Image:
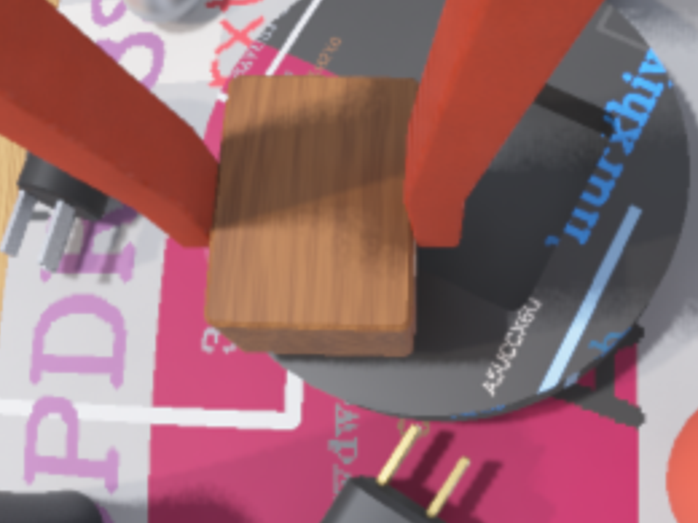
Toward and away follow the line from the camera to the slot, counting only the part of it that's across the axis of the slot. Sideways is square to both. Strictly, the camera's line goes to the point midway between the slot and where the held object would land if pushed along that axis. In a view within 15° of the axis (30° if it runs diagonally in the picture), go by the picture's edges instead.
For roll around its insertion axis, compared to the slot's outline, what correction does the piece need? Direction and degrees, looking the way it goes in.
Clockwise 27°
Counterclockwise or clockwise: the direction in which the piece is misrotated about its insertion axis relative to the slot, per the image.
counterclockwise
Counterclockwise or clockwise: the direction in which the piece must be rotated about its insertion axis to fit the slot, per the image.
clockwise
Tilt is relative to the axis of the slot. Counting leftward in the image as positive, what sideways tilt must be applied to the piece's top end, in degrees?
7°
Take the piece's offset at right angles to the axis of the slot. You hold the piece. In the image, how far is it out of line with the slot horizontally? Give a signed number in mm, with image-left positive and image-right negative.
+37.9 mm
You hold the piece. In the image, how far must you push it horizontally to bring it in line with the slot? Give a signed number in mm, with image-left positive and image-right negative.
-37.9 mm
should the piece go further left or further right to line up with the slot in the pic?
further right
